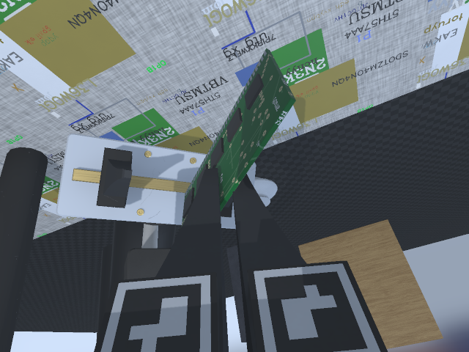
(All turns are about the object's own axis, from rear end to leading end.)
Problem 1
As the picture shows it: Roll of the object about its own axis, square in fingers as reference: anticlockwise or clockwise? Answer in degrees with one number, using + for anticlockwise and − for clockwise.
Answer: -30
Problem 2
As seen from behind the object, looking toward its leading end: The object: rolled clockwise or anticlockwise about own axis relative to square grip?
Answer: Clockwise
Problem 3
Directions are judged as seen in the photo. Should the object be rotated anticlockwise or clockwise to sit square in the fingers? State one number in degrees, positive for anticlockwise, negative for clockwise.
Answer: +30
